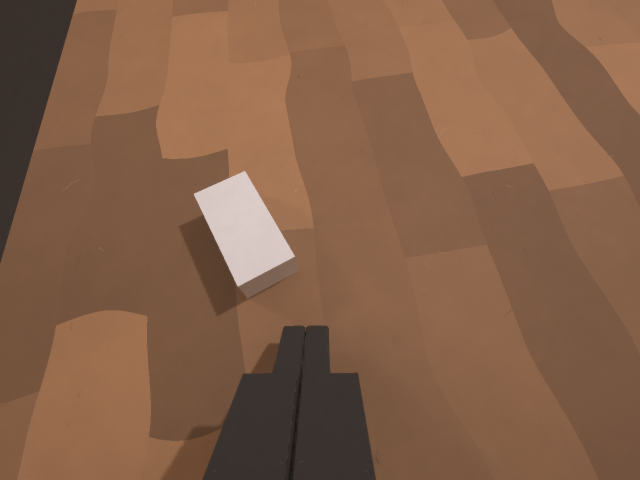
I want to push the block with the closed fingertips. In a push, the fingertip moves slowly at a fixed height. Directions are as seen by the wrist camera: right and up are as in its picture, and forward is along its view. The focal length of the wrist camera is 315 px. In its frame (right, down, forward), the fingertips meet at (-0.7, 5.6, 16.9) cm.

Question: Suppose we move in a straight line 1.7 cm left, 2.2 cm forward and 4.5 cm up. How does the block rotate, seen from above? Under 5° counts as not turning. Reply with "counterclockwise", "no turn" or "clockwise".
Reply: counterclockwise
